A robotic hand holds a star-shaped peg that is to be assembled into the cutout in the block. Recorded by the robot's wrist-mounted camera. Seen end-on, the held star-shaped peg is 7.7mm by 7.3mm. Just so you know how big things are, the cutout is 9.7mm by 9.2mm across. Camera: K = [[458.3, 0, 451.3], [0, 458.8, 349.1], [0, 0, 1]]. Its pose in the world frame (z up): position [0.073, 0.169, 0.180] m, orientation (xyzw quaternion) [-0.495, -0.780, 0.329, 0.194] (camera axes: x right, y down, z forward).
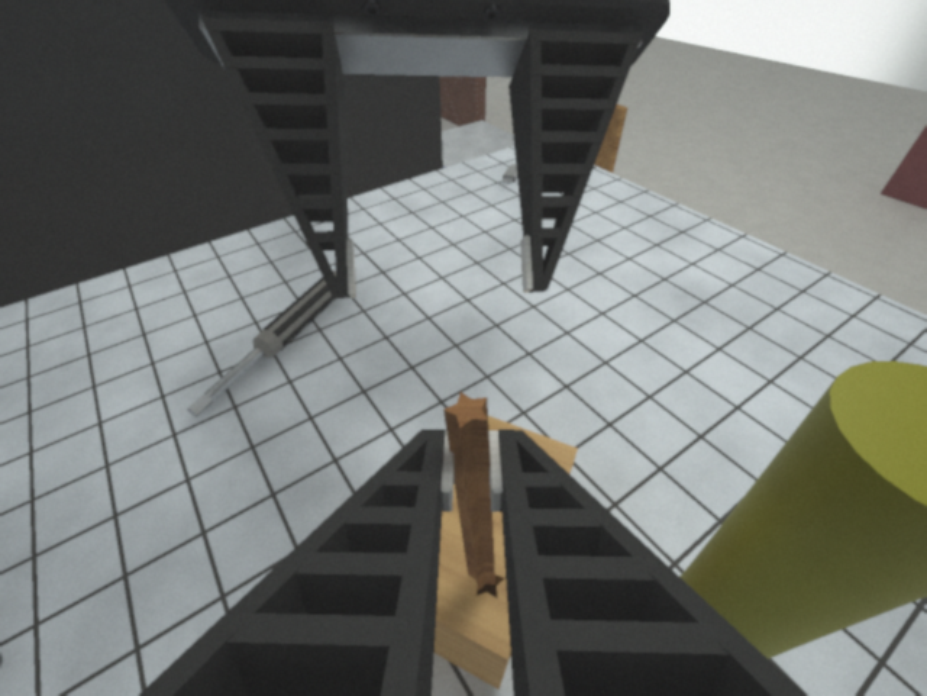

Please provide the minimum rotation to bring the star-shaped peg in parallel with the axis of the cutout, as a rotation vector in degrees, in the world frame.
[-4, 0, 0]
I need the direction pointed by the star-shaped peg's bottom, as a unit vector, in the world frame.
[0.00, 0.07, -1.00]
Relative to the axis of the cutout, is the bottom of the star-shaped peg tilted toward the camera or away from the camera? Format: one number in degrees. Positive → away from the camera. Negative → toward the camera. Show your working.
If it were straight, the star-shaped peg would be seen about 19° from end-on
It's seen about 21° from end-on
Its tail end leans 21 - 19 = 2° away from the camera, so its bottom points toward the camera
Final answer: -2
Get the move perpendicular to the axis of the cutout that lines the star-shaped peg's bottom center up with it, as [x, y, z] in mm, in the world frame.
[-1.1, 1.2, 0.0]
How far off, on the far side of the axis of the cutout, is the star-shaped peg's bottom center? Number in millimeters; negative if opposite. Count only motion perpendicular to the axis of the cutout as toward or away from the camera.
-0.7
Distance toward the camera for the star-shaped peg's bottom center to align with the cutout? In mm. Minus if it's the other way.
-0.7
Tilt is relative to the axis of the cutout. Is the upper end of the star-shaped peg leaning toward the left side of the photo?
Yes
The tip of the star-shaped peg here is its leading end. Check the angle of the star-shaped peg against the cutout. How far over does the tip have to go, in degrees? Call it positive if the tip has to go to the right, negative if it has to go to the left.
-4°
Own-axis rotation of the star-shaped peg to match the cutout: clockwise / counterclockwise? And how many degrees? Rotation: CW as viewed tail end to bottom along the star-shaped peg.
clockwise, 24°
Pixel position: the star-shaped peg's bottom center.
(482, 575)
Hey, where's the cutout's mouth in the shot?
(487, 581)
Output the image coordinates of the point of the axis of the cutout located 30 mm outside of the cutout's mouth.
(491, 537)
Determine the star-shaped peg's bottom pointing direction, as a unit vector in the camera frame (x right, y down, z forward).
[0.08, 0.73, 0.68]
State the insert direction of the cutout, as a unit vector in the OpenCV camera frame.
[0.02, 0.71, 0.71]
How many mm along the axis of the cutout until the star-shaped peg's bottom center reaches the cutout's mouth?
6.7 mm
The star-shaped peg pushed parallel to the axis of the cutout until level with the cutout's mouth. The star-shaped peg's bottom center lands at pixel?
(482, 583)
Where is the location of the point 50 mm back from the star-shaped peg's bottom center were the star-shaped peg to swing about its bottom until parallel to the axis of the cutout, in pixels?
(489, 482)
